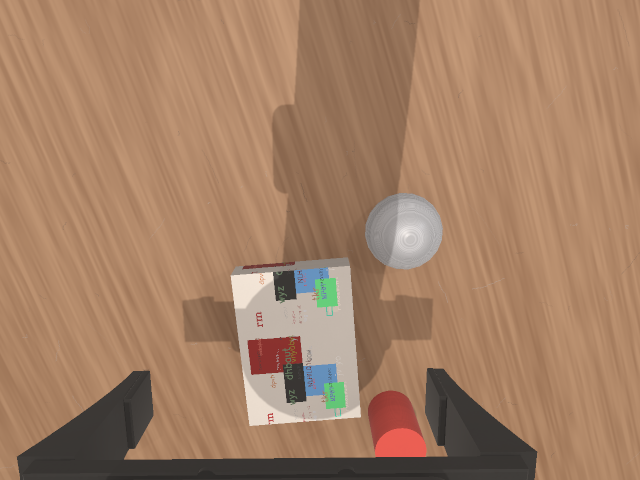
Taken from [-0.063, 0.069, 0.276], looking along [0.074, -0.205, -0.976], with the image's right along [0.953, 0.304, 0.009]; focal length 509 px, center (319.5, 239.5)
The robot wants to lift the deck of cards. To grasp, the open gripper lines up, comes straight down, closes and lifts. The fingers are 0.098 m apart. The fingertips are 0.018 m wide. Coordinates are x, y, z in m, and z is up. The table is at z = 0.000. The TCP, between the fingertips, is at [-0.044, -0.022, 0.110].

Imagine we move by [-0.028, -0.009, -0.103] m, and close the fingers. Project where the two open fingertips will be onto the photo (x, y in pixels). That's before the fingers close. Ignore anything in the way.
[156, 297] and [333, 296]

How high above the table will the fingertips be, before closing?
0.006 m

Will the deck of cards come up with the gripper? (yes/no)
no
